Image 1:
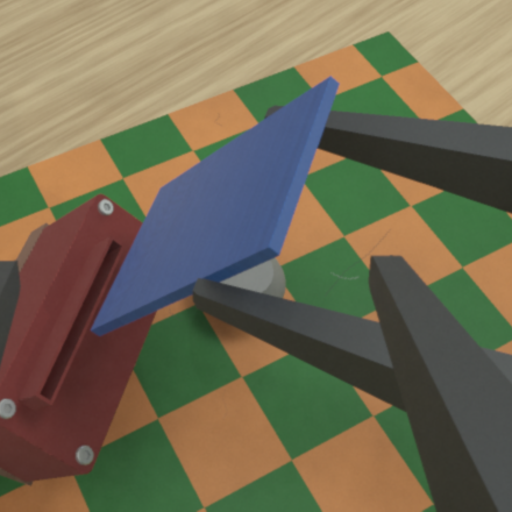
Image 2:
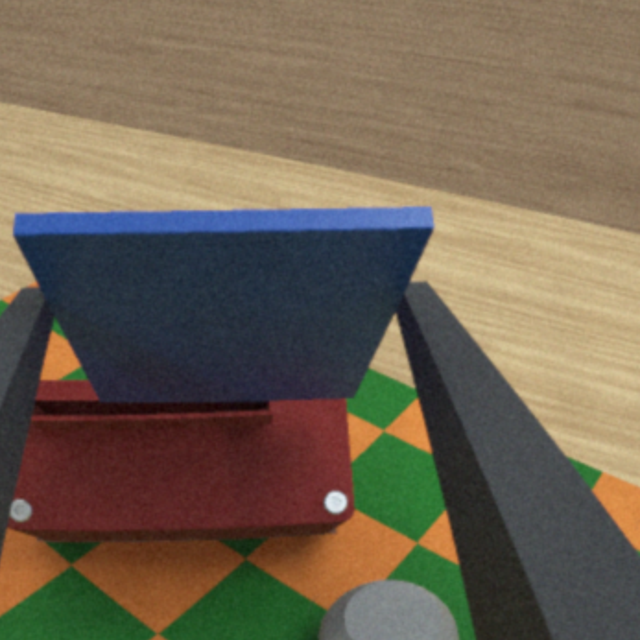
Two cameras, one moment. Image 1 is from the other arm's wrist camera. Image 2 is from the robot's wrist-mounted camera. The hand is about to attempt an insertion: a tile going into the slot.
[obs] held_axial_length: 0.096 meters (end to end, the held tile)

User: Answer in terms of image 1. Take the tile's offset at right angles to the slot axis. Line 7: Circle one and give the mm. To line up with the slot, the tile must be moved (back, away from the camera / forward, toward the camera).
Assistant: Forward, toward the camera, 18 mm

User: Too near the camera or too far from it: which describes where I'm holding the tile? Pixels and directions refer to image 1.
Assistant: Too far from it.

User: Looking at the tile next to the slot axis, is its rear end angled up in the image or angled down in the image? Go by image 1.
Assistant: up

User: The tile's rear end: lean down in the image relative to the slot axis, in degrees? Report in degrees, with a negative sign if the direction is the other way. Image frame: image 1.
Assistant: -2

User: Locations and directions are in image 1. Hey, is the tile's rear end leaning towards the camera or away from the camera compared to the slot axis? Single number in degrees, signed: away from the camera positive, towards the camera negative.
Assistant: -1

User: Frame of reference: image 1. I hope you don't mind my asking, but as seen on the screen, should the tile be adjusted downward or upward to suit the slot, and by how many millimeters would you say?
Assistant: Downward, 12 mm

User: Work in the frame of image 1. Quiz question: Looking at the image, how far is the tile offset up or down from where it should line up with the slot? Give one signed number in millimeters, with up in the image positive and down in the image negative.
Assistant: +12 mm

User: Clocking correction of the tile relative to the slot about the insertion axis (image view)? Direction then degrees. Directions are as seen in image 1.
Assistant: CCW 2 deg

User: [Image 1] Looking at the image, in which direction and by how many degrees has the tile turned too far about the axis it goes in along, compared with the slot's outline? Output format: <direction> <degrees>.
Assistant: clockwise 2
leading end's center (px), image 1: (131, 257)
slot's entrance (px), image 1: (83, 315)
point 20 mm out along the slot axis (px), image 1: (112, 302)
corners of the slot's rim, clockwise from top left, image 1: (112, 239), (122, 246), (50, 400), (39, 394)
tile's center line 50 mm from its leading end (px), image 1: (211, 212)
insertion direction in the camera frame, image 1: [-0.58, 0.33, 0.74]
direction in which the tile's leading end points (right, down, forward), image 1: [-0.55, 0.36, 0.76]
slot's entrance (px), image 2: (149, 406)
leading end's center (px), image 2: (226, 394)
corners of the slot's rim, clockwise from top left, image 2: (32, 400), (268, 394), (269, 410), (32, 416)
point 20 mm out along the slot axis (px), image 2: (142, 389)
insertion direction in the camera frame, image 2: [0.01, 0.44, 0.90]
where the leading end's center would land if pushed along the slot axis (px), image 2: (227, 408)
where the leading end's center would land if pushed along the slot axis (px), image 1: (108, 268)

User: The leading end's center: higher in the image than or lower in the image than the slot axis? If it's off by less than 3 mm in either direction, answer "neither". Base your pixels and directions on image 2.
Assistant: neither

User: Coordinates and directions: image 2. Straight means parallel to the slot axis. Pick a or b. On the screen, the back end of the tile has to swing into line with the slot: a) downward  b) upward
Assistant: a

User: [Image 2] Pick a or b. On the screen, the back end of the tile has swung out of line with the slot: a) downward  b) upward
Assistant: b
